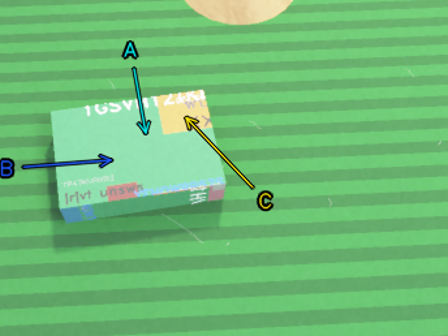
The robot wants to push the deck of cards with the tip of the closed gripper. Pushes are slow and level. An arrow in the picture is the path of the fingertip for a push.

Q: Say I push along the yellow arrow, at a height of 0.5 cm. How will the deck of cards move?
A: It slides, and turns counterclockwise by about 20° (seen from above).
